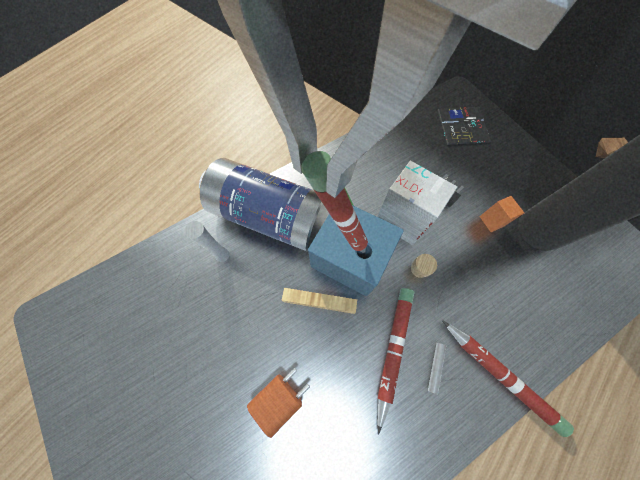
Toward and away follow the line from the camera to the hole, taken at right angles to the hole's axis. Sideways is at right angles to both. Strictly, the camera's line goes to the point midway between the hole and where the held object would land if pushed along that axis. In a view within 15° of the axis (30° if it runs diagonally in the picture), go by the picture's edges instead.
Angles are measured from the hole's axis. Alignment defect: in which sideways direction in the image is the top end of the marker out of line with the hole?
Left

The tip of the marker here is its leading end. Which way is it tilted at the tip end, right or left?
right

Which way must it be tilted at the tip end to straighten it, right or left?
left

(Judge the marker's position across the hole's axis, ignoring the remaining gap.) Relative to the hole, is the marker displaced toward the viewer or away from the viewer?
Toward the viewer

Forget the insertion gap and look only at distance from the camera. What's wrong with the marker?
Too close to the camera.

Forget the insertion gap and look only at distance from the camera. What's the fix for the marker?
Move it away from the camera.

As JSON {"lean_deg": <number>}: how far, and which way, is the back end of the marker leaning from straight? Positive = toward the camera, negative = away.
{"lean_deg": 9}
